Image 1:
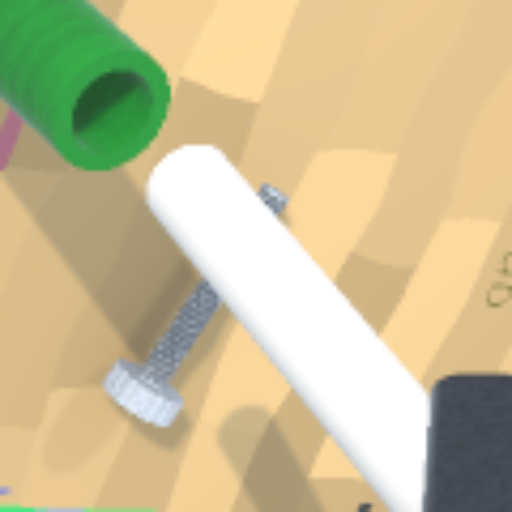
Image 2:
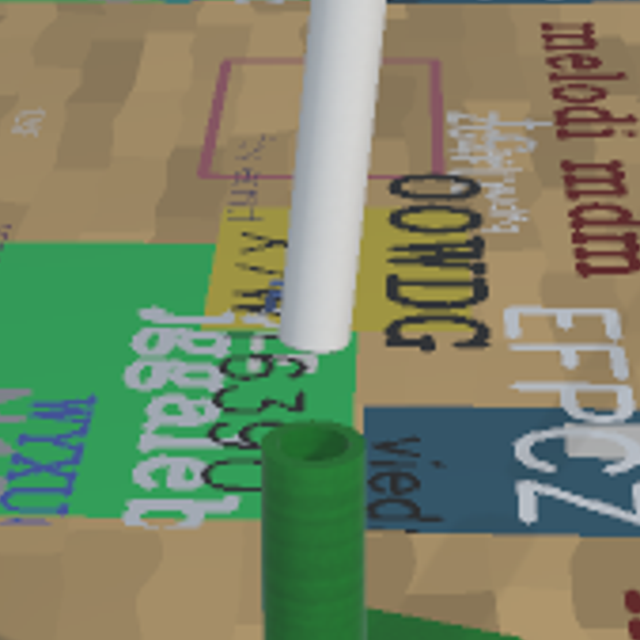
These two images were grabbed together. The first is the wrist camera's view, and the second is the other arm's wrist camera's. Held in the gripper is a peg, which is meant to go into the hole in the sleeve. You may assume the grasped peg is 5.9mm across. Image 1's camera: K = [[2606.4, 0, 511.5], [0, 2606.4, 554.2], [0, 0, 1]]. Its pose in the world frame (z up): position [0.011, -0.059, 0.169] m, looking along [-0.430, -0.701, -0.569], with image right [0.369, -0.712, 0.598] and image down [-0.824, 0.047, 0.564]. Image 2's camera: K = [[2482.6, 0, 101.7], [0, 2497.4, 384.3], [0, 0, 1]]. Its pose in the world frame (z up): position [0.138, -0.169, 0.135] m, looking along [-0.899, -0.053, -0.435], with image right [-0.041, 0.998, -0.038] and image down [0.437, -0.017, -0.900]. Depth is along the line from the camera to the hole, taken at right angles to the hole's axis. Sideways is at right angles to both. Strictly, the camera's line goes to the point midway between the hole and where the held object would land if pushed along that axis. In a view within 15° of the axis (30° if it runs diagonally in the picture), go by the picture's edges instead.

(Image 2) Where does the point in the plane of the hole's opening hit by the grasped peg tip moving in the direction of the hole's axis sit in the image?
(313, 443)
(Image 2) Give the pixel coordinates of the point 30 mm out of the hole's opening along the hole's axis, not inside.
(312, 103)
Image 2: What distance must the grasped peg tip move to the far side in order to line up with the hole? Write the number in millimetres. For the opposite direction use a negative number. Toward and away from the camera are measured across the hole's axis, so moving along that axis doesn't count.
-0.1
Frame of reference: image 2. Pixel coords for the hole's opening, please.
(313, 443)
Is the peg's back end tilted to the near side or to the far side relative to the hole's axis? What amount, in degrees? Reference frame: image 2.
Far side, 3°
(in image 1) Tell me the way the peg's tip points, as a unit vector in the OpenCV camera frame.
[-0.51, -0.61, 0.61]
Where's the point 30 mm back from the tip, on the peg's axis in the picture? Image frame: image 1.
(412, 455)
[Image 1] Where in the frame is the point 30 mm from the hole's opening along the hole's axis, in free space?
(369, 347)
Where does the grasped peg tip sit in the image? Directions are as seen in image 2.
(313, 341)
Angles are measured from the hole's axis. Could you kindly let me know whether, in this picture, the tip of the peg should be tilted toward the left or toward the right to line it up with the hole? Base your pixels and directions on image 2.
The tip should be tilted toward the right.
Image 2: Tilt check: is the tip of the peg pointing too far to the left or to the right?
left
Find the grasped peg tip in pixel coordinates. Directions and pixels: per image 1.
(186, 182)
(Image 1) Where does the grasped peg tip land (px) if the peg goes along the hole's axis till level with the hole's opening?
(111, 113)
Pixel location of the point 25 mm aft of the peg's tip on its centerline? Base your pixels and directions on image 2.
(344, 45)
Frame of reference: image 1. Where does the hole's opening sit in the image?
(112, 111)
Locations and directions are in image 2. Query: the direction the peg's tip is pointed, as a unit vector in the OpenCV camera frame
[-0.06, 0.92, 0.39]
